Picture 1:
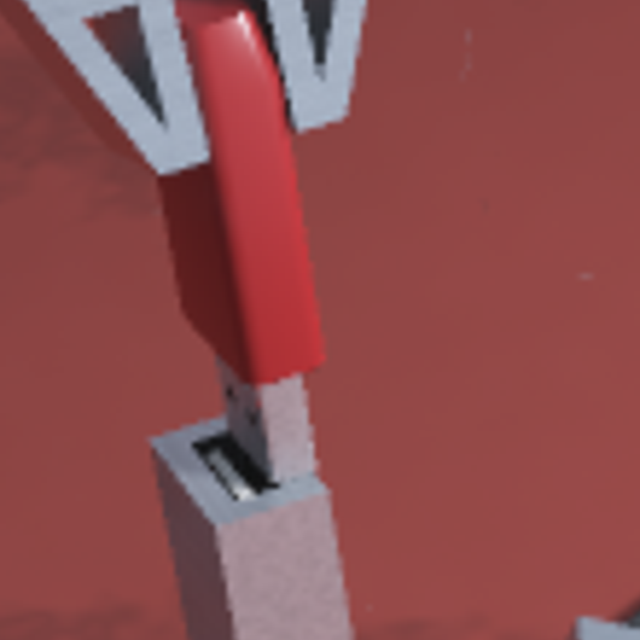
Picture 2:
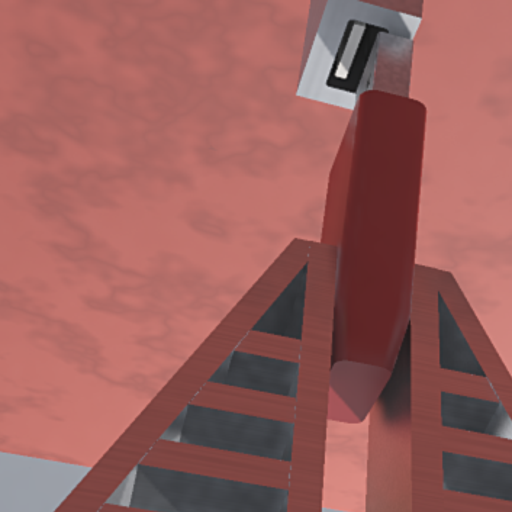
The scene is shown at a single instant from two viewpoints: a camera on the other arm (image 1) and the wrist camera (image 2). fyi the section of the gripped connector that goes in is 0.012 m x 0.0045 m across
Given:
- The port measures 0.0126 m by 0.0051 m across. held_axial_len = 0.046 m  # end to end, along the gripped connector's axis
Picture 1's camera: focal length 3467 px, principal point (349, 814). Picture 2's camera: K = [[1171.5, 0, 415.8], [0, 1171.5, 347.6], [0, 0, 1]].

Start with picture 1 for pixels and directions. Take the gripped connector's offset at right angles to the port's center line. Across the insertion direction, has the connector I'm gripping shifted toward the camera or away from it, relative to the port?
It has shifted away from the camera.
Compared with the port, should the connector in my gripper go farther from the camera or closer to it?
It should go closer to the camera.
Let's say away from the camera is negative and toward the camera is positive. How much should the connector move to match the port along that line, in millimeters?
+1.0 mm
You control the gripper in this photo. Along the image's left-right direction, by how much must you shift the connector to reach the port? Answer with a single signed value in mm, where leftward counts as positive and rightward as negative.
+3.5 mm
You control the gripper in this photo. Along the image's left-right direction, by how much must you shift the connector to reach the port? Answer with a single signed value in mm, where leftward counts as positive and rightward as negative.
+3.5 mm
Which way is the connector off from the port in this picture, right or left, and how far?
Right, 3.5 mm
